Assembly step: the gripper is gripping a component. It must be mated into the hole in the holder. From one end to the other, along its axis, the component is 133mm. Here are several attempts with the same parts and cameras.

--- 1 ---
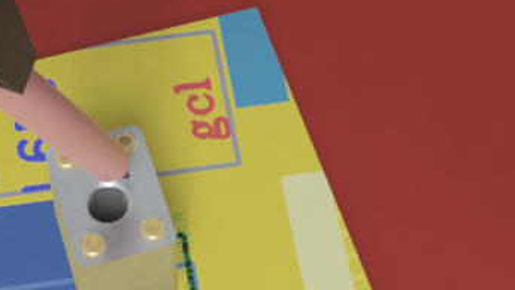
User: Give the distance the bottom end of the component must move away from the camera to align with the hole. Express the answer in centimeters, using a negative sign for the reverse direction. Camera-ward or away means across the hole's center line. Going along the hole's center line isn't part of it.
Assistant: -0.67

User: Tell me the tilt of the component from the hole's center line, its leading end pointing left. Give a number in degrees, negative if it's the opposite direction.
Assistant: -12.4

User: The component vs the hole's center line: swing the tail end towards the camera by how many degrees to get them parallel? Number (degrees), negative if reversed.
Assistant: -18.9

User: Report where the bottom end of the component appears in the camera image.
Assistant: (127, 176)

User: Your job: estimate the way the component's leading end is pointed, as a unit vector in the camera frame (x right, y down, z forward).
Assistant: [0.16, 0.19, 0.97]

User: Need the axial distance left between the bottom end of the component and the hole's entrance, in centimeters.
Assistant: 0.13

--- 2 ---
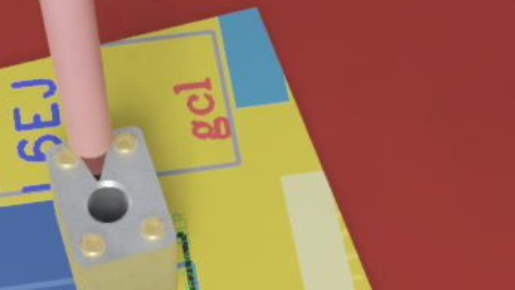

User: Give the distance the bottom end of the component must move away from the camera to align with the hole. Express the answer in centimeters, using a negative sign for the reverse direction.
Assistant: 0.49

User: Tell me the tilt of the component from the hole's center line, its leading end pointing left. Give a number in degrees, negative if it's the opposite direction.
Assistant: -1.4

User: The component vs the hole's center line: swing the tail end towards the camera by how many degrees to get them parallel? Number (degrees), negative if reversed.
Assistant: -2.7

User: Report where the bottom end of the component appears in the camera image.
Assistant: (97, 179)

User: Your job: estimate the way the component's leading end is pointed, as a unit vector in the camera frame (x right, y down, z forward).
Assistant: [0.00, 0.48, 0.88]

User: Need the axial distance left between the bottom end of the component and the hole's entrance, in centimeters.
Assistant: 2.09

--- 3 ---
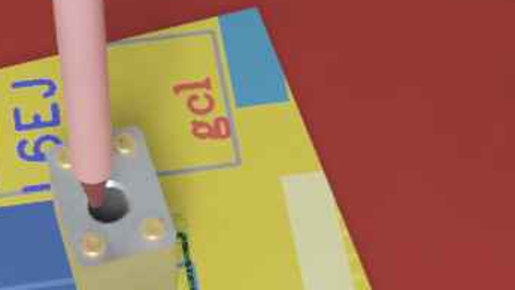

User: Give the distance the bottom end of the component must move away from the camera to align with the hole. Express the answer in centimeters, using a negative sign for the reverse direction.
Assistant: 0.67

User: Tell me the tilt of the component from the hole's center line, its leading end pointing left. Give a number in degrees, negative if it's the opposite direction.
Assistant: 1.2

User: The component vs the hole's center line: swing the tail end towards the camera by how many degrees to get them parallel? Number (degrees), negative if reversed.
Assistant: 5.2

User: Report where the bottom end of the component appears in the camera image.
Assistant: (97, 214)

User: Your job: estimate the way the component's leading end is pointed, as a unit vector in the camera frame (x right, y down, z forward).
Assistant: [-0.02, 0.60, 0.80]

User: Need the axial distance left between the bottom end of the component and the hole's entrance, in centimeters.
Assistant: 0.64

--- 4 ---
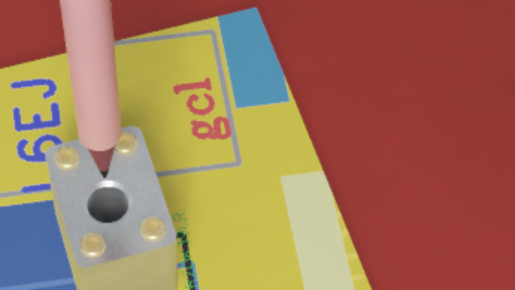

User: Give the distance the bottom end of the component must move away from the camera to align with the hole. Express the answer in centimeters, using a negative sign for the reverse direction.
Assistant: 0.00

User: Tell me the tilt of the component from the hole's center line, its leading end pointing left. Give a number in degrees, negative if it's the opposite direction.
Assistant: 0.0

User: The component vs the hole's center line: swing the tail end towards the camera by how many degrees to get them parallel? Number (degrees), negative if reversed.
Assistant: 0.0

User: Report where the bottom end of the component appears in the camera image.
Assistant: (104, 176)

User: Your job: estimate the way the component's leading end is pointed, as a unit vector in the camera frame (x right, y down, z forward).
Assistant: [-0.02, 0.52, 0.85]

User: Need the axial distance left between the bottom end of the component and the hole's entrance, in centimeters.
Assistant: 1.38

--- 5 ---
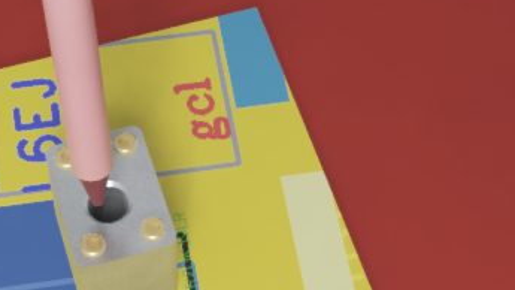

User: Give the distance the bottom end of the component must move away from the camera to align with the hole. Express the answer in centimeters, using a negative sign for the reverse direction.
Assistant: 0.47

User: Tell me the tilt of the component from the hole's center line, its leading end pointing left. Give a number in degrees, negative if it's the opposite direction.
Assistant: -1.0

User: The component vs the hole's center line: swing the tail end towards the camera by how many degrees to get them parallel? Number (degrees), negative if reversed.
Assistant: 6.9

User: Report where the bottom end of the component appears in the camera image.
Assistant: (99, 213)

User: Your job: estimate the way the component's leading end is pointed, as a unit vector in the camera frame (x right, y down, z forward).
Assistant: [0.02, 0.62, 0.79]

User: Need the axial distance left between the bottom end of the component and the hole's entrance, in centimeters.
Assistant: 0.30

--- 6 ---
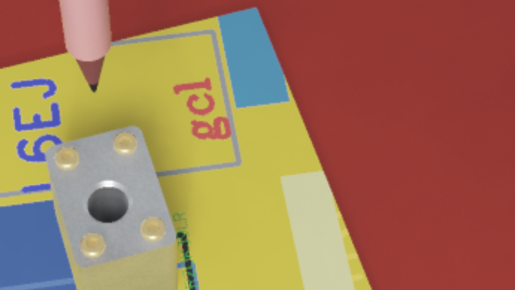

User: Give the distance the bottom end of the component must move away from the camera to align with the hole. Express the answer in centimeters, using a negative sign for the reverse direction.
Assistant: -0.87

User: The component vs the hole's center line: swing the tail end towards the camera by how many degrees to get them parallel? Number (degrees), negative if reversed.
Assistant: -2.0

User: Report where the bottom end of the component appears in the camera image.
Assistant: (94, 90)

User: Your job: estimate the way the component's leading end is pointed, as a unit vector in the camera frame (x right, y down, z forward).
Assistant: [-0.02, 0.49, 0.87]

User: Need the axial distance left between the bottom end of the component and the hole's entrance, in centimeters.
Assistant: 4.07

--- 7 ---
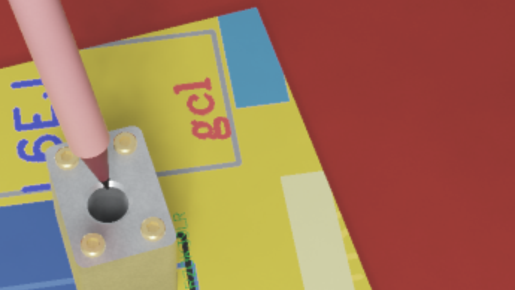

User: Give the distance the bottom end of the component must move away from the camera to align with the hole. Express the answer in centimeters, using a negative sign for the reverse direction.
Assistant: -0.27

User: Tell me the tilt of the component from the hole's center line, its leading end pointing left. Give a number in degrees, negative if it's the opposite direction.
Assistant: -9.0

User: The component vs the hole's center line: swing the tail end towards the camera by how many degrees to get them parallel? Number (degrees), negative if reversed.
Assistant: 5.8

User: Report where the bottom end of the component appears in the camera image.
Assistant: (107, 187)

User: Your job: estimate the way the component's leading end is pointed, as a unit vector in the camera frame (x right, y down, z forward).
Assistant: [0.15, 0.58, 0.80]

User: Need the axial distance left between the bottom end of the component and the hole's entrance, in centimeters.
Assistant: 0.31

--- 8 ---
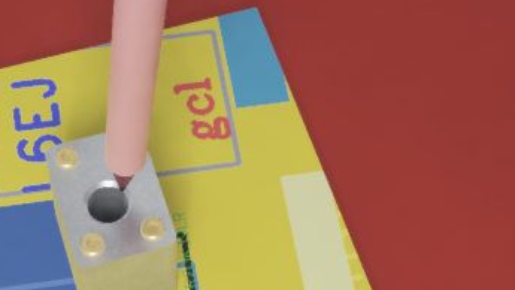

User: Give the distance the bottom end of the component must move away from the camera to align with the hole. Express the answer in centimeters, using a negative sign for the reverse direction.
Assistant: -0.33

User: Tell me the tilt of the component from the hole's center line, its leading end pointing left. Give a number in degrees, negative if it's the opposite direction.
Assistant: 4.1

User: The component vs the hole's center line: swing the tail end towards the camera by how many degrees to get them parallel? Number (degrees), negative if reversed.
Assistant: -7.4

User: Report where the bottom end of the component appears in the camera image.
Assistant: (122, 189)

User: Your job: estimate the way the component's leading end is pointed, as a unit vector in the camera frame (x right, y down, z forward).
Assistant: [-0.11, 0.41, 0.91]

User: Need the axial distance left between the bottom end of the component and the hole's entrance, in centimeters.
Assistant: 0.02
